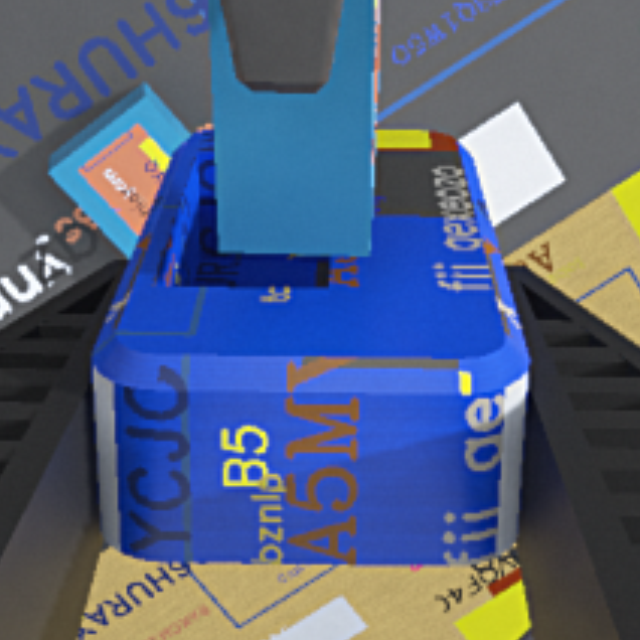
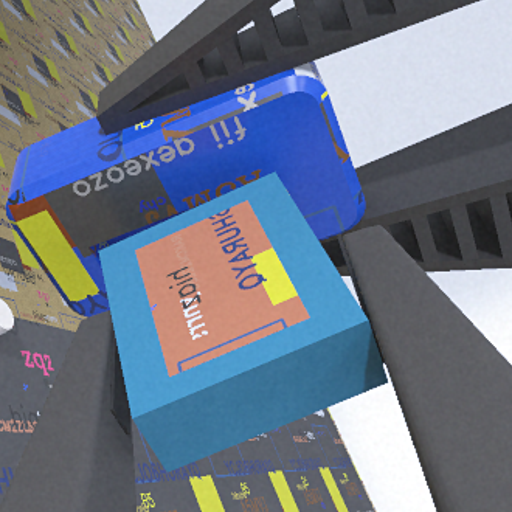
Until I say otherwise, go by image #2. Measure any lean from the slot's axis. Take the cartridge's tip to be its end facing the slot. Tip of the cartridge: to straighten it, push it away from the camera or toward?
Toward
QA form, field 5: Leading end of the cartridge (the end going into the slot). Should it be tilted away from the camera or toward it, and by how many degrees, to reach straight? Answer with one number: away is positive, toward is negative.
-3°
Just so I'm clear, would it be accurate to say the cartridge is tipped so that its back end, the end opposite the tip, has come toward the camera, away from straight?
Yes
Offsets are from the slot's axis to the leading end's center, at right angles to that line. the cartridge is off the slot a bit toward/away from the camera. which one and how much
toward, 7 mm
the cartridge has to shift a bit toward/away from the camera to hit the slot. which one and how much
away, 7 mm
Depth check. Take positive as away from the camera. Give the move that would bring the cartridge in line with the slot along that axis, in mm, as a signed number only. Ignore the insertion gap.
+7
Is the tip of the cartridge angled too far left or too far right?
Too far left
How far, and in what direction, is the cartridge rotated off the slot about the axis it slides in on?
2 degrees clockwise
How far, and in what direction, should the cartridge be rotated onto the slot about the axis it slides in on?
2 degrees counterclockwise
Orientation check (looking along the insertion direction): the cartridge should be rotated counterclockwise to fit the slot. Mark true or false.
True
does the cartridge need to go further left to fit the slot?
yes
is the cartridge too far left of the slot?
no
